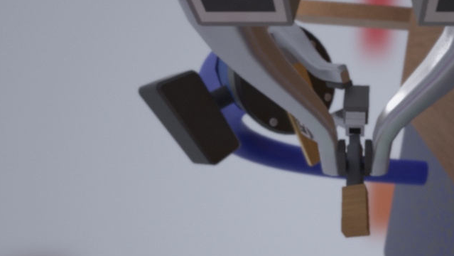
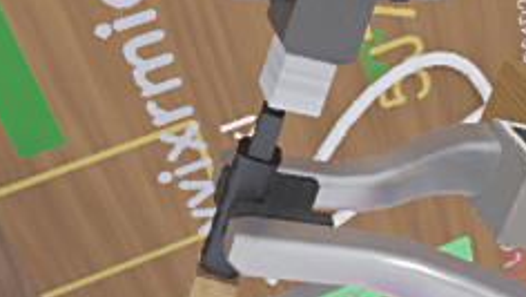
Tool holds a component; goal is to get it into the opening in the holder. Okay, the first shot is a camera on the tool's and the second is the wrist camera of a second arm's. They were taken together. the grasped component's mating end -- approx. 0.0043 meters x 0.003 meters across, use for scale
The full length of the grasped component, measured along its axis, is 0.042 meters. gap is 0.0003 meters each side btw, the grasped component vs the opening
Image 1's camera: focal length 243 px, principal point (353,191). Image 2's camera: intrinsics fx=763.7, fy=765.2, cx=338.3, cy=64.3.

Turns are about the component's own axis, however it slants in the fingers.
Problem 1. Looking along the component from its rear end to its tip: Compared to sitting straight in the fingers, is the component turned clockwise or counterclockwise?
counterclockwise

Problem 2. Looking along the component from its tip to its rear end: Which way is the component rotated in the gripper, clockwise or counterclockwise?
clockwise

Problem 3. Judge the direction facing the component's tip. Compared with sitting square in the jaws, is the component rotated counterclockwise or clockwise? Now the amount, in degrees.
13° clockwise

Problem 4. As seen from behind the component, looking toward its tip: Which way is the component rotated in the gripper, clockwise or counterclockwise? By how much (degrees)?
13° counterclockwise
